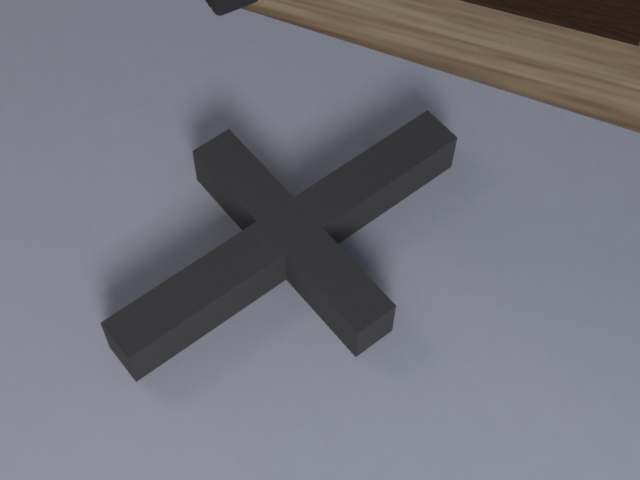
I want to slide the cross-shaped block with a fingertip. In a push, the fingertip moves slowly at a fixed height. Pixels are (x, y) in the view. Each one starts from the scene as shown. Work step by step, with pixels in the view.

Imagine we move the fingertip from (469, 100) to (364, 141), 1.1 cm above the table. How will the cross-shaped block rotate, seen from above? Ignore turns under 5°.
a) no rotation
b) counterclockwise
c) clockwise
Center of mass: (289, 238)
Looking along the push, its line passes 2.6 cm right of the center of mass.
Pushing on the right turns it counterclockwise.
Answer: b

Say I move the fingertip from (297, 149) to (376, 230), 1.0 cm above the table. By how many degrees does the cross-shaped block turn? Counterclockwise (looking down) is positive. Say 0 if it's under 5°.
Center of mass: (289, 238)
Looking along the push, its line passes 2.7 cm left of the center of mass.
Pushing on the left turns it clockwise.
Answer: -26

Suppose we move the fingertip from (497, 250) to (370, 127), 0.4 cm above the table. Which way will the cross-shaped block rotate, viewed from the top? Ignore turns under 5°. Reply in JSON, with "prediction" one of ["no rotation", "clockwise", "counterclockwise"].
Center of mass: (289, 238)
Looking along the push, its line passes 5.9 cm right of the center of mass.
Pushing on the right turns it counterclockwise.
Answer: {"prediction": "counterclockwise"}
